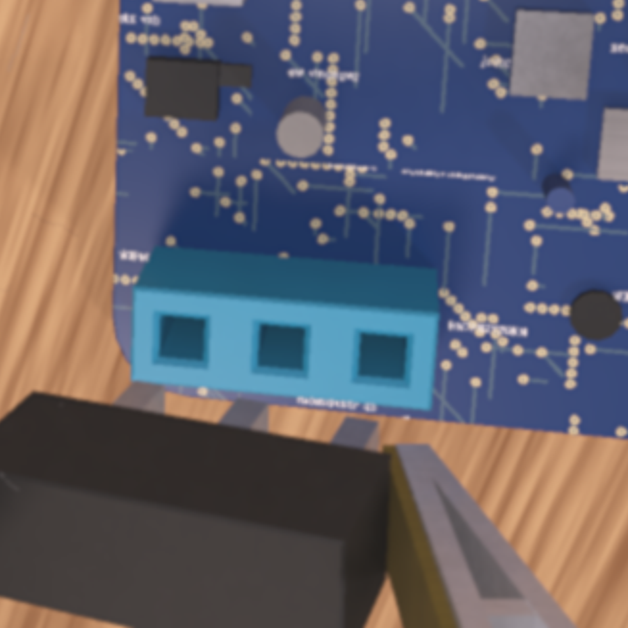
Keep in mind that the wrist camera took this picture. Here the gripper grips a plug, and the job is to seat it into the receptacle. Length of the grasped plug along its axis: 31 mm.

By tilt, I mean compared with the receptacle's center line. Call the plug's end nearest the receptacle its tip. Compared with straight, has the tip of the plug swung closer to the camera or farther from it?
closer
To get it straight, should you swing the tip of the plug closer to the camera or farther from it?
farther
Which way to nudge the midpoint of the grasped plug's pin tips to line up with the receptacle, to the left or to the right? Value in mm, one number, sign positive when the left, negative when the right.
-1.3
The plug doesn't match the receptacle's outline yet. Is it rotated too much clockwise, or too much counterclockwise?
It's rotated too much counterclockwise.
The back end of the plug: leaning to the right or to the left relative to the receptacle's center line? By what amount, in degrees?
12° left
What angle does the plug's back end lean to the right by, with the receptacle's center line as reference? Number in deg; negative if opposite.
-12
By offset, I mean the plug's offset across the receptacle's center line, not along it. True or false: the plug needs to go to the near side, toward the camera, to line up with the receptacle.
True
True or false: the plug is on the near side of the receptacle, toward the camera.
False
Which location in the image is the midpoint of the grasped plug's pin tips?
(253, 415)
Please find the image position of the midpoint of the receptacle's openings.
(280, 349)
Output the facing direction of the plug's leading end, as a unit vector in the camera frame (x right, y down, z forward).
[0.37, -0.24, 0.90]
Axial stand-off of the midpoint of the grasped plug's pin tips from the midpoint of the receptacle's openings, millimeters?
17.7 mm
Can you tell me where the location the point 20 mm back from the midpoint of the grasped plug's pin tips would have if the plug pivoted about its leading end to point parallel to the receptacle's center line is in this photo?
(230, 507)
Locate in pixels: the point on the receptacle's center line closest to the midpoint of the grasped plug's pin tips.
(266, 413)
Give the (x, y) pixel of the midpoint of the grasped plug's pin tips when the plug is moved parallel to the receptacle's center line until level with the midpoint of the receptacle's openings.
(268, 351)
